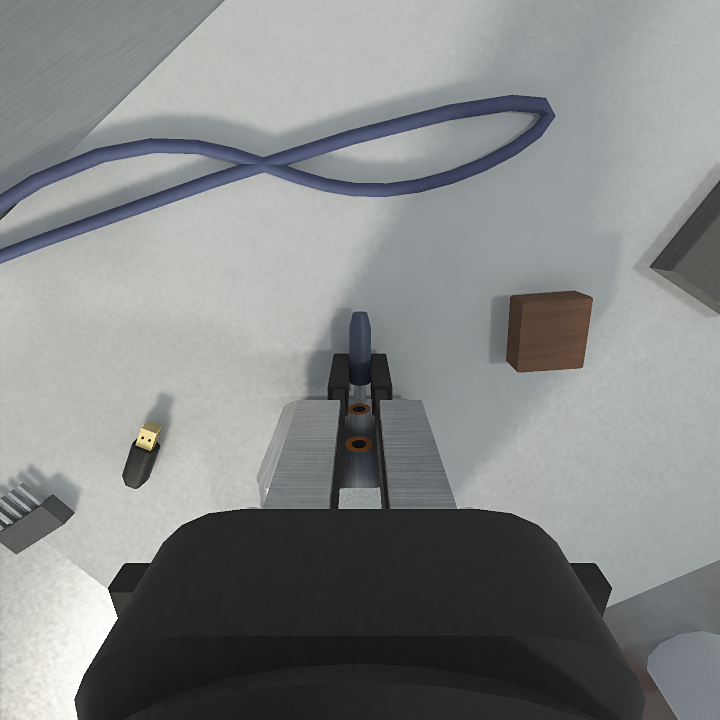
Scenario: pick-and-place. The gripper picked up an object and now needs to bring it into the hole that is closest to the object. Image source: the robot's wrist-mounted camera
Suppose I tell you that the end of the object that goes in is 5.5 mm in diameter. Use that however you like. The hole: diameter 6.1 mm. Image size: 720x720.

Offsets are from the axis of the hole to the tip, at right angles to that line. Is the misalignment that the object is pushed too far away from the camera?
Yes
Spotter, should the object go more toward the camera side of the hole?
Yes
